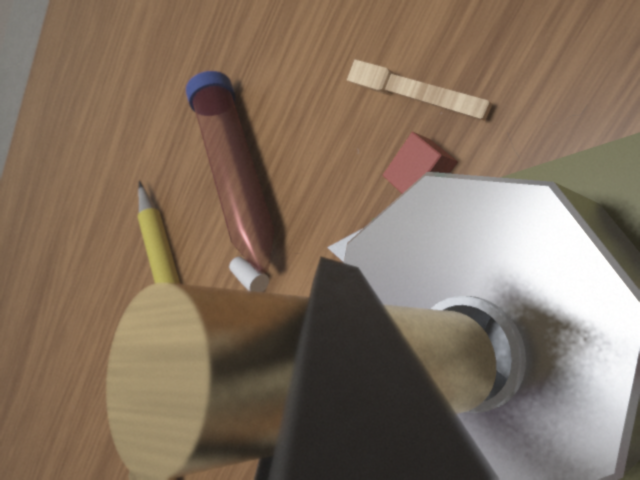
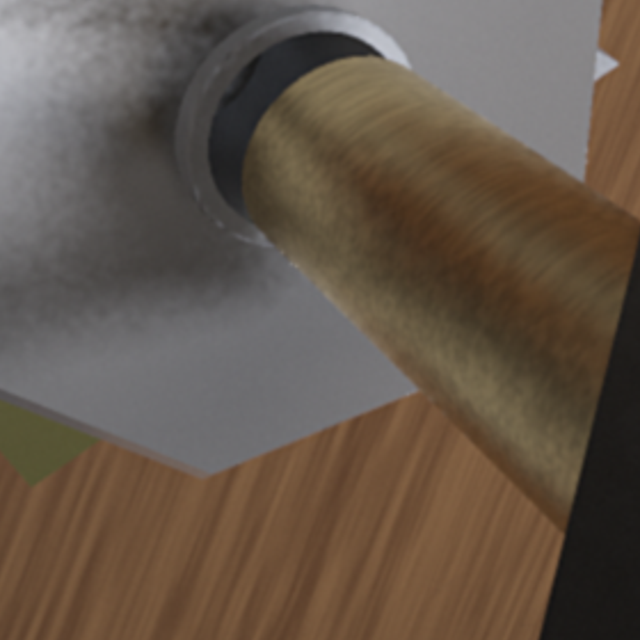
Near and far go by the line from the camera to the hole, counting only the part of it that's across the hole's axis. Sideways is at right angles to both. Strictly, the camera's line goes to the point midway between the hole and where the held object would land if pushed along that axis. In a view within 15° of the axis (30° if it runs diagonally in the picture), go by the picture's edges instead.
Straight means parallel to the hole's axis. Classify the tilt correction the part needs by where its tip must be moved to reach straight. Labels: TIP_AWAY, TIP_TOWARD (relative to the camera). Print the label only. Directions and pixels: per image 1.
TIP_TOWARD
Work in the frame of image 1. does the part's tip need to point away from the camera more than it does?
no
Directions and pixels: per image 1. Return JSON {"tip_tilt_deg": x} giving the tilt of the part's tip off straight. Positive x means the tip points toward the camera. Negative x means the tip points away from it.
{"tip_tilt_deg": -3}
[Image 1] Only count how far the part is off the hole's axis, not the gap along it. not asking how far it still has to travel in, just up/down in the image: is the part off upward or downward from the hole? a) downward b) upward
a
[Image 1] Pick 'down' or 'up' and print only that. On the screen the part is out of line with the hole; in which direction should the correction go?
up
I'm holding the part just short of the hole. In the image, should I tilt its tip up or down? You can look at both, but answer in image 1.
Up
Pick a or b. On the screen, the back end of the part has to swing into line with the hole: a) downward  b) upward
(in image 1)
a
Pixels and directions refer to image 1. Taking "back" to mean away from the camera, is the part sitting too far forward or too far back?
too far forward
